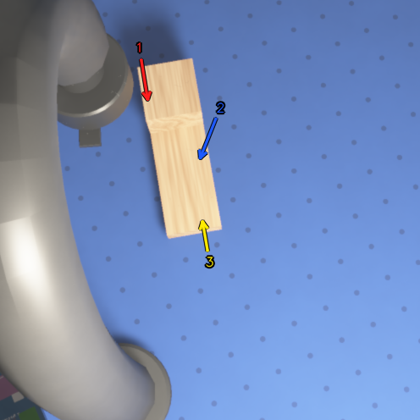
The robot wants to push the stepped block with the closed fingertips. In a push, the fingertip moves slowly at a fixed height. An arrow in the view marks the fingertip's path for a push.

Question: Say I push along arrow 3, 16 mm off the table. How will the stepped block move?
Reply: It slides along with almost no turn.
